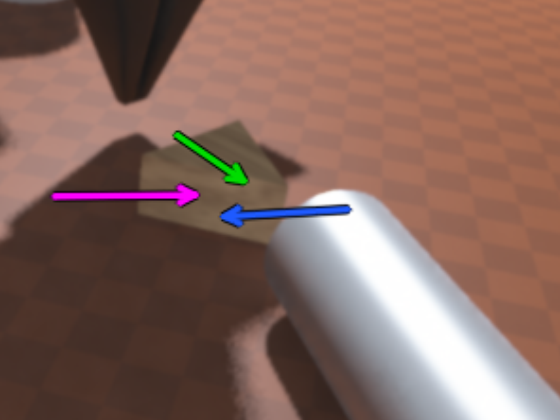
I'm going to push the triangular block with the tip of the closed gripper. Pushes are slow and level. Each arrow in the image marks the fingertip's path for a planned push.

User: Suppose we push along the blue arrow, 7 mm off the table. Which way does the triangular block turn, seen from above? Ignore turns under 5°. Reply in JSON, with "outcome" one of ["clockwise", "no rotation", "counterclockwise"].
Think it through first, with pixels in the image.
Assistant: The push goes from (347, 209) to (224, 216).
In the image, it goes mostly left.
The center of mass is at (218, 181). Projected to the push's height, it's at (218, 187).
The push's line passes below the center of mass.
Pushing left, below the center of mass, turns it clockwise.
Answer: {"outcome": "clockwise"}
